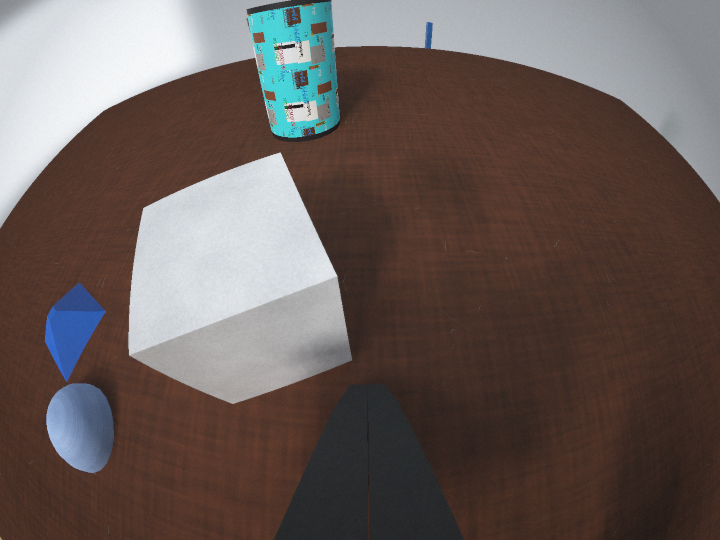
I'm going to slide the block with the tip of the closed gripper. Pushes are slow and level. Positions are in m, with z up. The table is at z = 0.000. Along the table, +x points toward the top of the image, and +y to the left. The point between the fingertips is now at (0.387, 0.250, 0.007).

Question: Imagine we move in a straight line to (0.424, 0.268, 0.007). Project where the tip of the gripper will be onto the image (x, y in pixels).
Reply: (325, 311)

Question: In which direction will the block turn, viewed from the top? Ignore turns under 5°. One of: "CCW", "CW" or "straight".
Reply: CCW

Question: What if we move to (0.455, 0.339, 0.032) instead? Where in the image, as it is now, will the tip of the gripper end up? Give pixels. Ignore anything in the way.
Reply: (187, 231)
